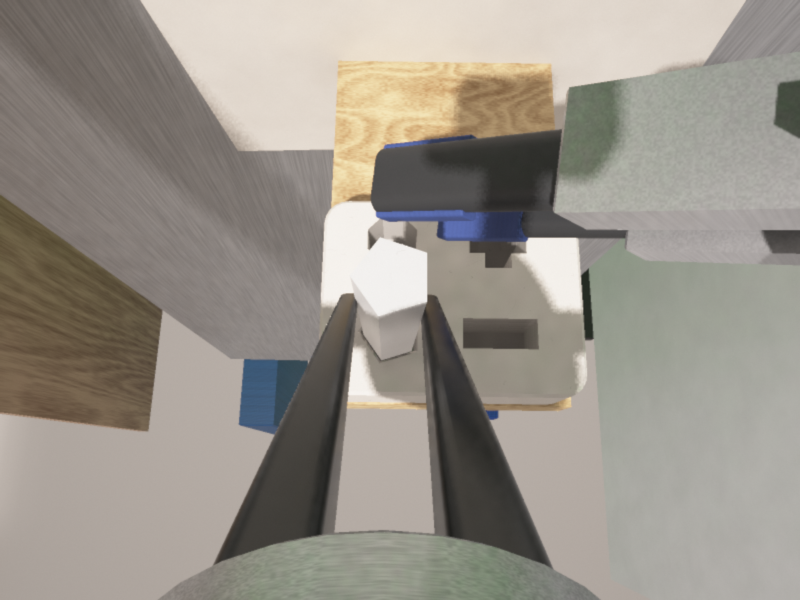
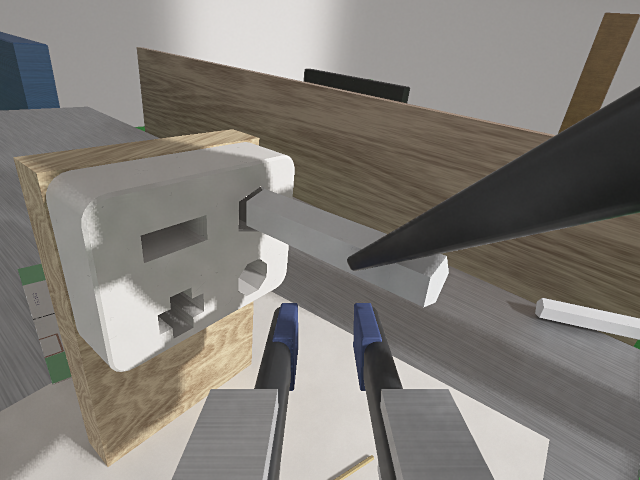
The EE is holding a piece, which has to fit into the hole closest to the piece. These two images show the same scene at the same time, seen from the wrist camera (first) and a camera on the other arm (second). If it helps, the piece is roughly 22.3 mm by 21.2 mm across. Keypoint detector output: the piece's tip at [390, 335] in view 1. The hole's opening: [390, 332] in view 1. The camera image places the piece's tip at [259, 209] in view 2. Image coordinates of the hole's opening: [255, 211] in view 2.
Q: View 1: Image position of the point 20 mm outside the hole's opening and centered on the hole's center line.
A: [390, 322]
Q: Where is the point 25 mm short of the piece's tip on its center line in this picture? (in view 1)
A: [390, 325]
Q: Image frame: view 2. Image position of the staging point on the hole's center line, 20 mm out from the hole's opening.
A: [281, 223]
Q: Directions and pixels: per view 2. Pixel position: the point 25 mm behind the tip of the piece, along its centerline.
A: [293, 223]
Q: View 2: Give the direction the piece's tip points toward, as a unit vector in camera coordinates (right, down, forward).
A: [-0.77, -0.33, 0.55]
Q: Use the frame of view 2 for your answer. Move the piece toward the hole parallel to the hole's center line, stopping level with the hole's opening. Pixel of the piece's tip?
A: [255, 207]
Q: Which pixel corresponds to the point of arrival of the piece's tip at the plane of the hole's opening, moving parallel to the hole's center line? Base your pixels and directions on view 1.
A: [390, 336]
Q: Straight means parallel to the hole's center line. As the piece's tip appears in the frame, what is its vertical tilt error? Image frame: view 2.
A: Tip tilted down
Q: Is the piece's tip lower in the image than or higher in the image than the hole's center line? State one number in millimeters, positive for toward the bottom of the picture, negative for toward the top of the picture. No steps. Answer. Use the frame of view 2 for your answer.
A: -2
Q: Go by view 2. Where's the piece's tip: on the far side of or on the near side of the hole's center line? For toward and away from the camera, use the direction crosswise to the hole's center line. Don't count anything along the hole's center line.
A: near side
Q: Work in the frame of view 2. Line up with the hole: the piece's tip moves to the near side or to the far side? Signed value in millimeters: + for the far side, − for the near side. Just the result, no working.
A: 1
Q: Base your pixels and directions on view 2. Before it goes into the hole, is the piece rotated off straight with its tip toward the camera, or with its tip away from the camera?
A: It's rotated with its tip away from the camera.
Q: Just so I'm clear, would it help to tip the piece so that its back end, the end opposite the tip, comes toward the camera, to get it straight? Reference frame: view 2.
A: No
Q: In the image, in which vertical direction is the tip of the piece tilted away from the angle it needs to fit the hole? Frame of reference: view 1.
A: Up
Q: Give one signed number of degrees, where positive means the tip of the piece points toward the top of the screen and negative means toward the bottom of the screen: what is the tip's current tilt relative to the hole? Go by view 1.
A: 3
